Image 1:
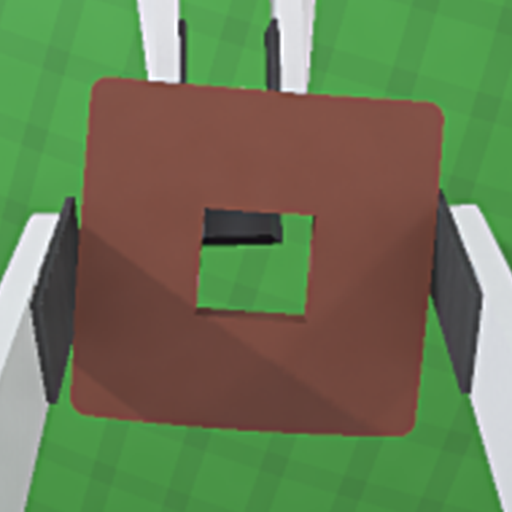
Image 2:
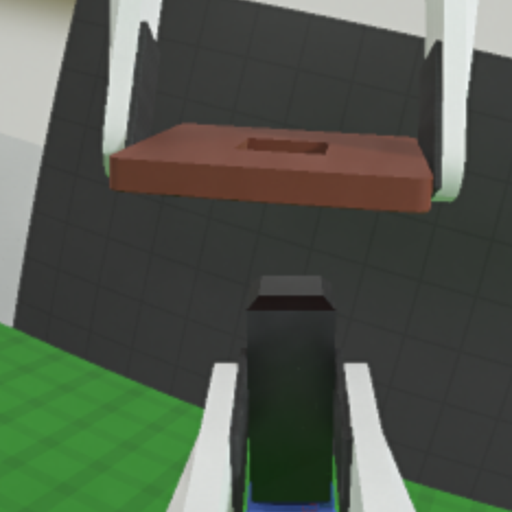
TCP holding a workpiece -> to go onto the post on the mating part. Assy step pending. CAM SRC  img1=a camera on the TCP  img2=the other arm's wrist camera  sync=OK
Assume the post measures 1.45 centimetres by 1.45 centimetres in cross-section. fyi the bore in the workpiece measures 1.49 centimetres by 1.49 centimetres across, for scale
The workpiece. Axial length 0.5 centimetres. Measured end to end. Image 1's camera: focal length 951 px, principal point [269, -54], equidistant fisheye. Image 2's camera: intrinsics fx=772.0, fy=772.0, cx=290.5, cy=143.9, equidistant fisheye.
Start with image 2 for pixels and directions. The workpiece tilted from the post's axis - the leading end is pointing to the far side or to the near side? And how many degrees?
0°
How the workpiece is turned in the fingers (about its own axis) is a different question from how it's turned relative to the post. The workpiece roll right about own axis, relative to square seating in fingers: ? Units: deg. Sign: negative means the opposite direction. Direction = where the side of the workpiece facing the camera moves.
-6
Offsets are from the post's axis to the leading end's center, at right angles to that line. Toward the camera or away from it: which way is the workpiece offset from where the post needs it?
Away
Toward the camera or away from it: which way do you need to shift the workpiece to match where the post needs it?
Toward
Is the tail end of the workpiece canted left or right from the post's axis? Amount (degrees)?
right, 3°
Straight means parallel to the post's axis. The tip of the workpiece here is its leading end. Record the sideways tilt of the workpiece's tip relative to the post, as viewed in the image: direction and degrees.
Left, 3°
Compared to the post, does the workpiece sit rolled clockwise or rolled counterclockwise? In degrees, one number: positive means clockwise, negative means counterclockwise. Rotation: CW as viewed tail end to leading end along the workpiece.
6
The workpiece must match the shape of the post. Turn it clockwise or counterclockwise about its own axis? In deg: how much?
counterclockwise, 6°
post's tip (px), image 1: [236, 203]
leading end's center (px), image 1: [254, 259]
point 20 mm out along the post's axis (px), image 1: [244, 222]
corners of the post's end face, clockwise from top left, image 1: [202, 171], [269, 169], [271, 234], [204, 236]
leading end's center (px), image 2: [282, 175]
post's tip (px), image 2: [291, 285]
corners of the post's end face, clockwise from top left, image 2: [261, 276], [320, 276], [322, 294], [259, 294]
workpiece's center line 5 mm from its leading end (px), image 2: [284, 146]
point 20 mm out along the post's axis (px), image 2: [291, 169]
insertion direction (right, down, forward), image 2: [0.00, 0.99, 0.13]
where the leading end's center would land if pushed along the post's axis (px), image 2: [282, 275]
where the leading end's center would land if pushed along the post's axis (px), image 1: [246, 237]
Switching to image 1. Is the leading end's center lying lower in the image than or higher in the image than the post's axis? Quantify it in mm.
lower, 5.6 mm
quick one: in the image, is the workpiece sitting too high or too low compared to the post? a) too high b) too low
b
